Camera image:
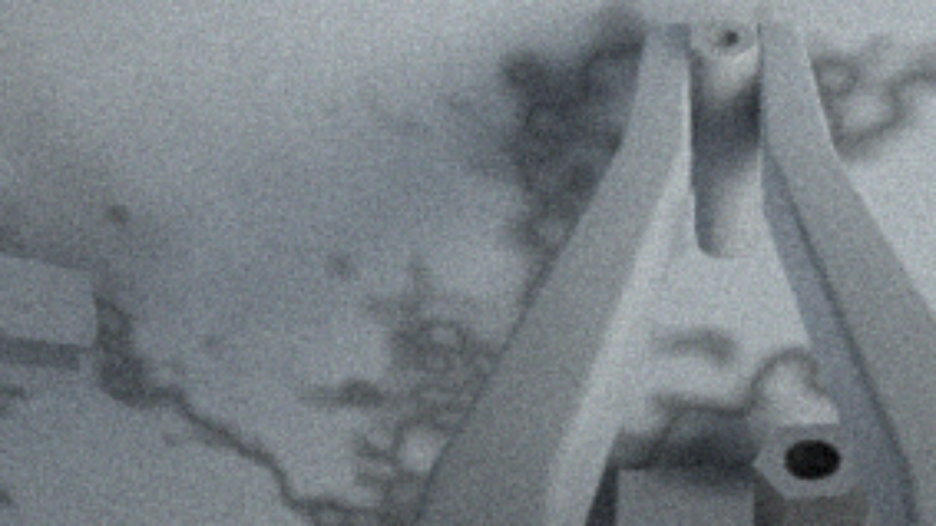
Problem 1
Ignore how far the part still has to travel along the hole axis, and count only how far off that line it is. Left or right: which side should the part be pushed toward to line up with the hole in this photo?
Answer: right

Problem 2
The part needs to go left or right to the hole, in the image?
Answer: Right

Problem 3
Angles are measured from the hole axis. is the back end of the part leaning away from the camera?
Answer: no

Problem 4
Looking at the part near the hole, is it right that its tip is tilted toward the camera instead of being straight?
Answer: No
